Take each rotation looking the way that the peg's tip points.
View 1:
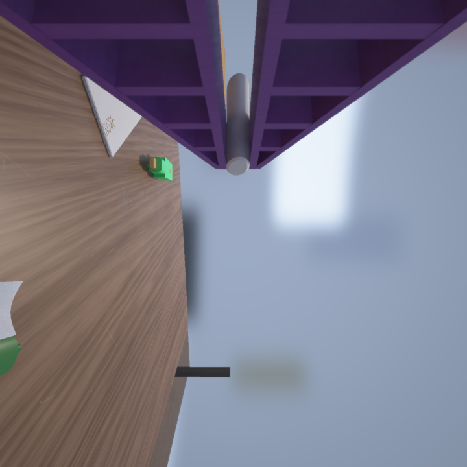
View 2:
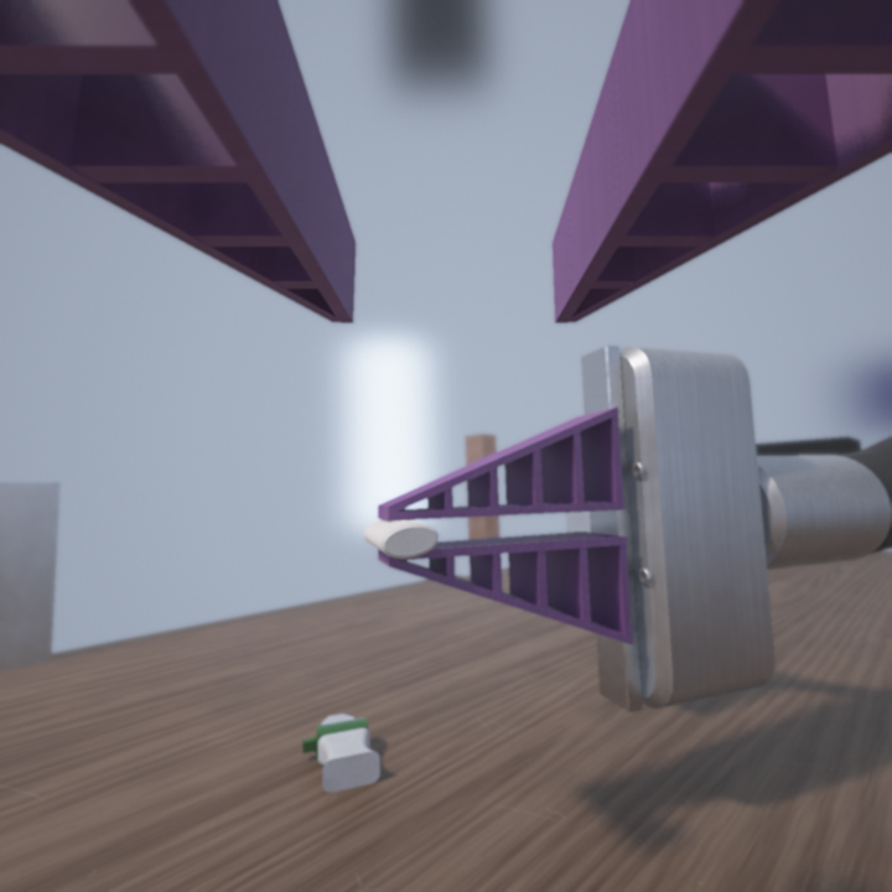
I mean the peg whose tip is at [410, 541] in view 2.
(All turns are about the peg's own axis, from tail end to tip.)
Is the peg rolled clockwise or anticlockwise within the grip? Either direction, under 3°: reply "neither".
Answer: clockwise
